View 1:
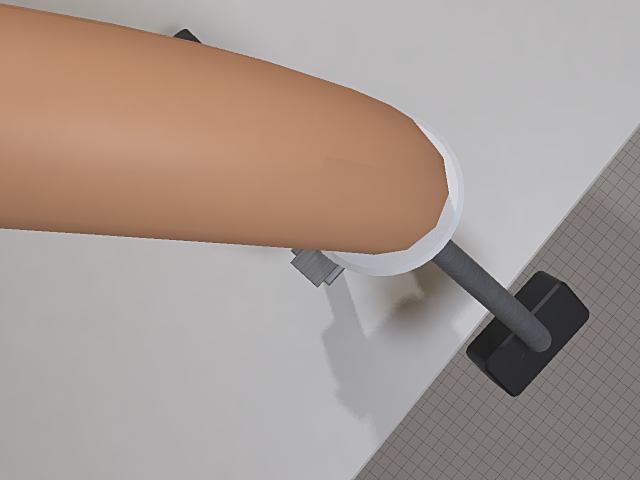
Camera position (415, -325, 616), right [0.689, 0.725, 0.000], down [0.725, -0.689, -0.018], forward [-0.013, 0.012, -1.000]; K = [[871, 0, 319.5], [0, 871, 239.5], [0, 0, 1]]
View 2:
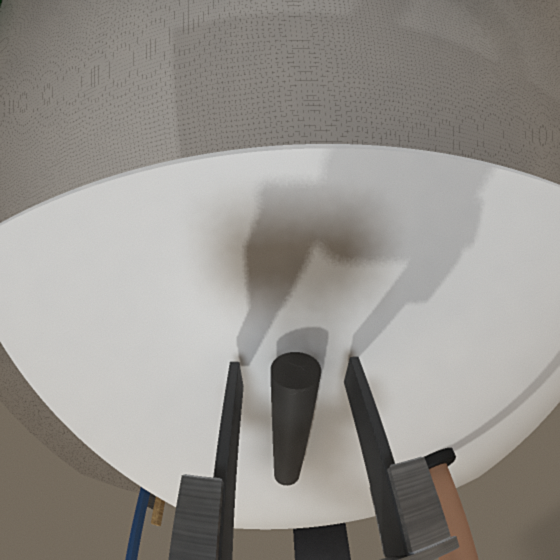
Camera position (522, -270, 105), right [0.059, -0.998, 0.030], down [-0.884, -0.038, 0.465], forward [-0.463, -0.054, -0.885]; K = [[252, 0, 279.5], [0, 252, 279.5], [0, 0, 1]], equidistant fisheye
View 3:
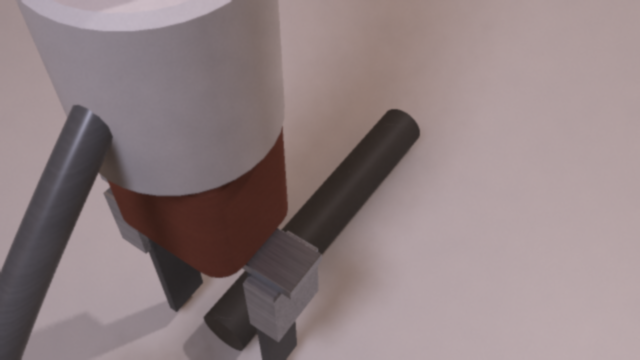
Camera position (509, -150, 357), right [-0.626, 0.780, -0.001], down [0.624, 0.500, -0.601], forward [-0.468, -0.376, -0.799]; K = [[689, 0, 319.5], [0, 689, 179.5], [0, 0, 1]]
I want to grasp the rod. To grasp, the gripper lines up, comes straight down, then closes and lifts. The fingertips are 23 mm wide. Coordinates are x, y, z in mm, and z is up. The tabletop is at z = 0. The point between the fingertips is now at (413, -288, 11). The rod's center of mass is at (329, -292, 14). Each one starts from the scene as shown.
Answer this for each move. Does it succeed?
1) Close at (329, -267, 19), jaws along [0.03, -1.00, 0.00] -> No
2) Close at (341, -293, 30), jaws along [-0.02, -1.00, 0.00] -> No
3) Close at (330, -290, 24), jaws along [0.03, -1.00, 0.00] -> No
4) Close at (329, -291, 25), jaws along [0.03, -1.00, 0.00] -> No
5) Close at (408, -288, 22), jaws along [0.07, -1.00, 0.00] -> No
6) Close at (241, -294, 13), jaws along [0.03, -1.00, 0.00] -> Yes
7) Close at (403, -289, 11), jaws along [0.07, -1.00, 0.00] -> Yes
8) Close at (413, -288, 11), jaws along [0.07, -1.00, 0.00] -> Yes
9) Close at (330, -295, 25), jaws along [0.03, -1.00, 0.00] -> No
